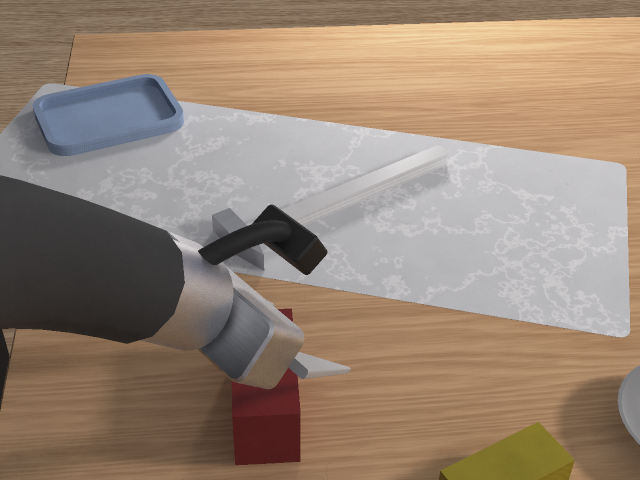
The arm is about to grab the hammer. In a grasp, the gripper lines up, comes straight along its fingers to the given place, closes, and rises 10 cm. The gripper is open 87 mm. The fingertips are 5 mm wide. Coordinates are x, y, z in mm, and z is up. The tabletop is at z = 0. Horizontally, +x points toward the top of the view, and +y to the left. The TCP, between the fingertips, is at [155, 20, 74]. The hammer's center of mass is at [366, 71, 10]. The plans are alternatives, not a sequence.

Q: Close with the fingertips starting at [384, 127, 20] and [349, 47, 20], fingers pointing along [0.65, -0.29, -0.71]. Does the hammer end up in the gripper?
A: No

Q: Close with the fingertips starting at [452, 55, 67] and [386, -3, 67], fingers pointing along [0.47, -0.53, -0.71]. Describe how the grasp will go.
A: The fingers miss it, and close on air.
